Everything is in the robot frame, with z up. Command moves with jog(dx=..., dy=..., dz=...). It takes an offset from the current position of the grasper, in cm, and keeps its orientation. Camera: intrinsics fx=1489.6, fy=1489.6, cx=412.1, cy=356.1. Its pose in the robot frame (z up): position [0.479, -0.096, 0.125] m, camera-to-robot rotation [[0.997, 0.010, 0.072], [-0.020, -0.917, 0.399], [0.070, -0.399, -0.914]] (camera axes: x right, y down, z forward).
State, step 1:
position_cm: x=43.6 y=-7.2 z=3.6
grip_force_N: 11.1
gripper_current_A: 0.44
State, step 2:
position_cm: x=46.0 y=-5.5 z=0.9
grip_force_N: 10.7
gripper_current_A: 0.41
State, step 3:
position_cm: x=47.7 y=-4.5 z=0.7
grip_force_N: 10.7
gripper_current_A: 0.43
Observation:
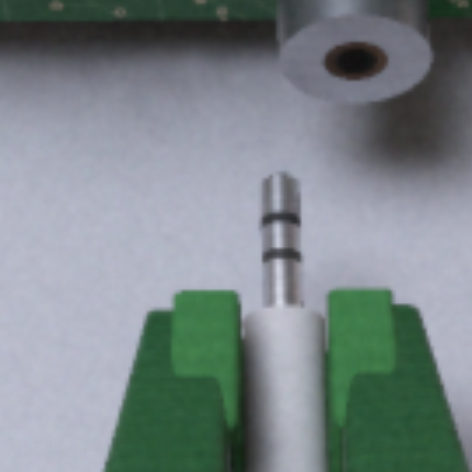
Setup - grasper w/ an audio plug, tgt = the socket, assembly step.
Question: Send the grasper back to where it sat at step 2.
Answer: jog(dx=-1.7, dy=-1.0, dz=0.2)
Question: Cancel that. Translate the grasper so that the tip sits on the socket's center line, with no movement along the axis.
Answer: jog(dx=0.7, dy=0.0, dz=0.2)
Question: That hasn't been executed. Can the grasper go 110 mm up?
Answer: jog(dx=0.0, dy=0.0, dz=11.0)
